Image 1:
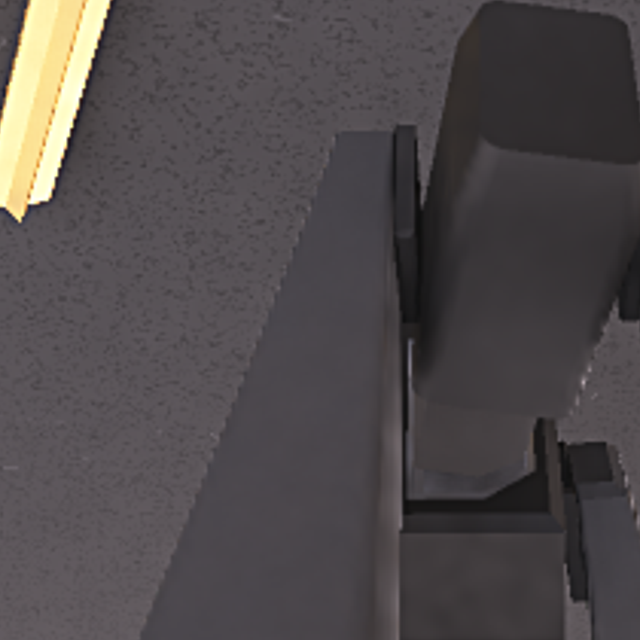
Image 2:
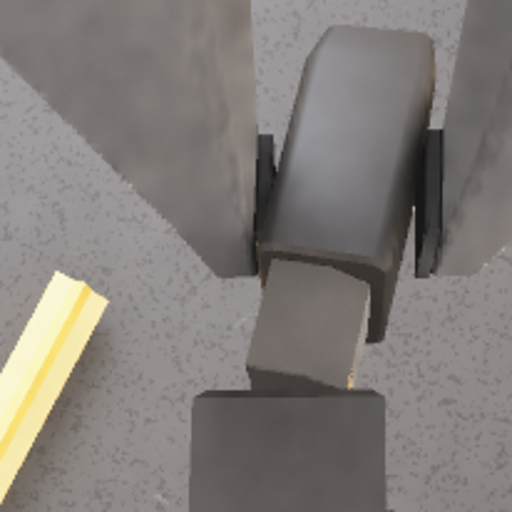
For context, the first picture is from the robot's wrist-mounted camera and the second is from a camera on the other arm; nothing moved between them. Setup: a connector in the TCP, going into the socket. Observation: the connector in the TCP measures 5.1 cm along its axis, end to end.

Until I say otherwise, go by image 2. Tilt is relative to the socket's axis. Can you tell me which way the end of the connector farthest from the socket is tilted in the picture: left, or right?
Right
